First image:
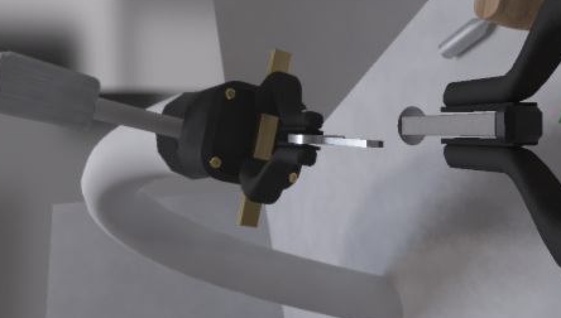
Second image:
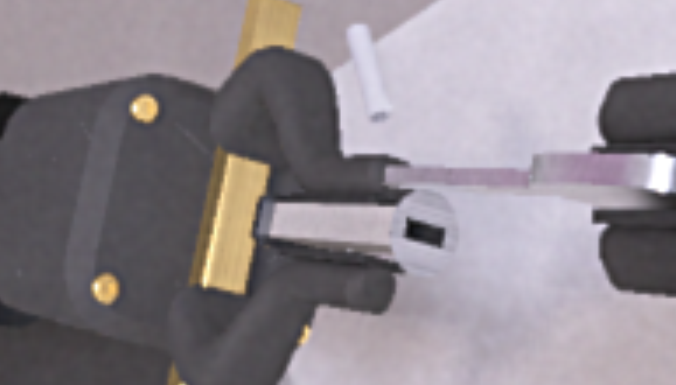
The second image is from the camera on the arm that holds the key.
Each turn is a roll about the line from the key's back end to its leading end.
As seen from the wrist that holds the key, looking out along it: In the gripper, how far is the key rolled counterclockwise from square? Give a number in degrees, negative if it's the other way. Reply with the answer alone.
-12
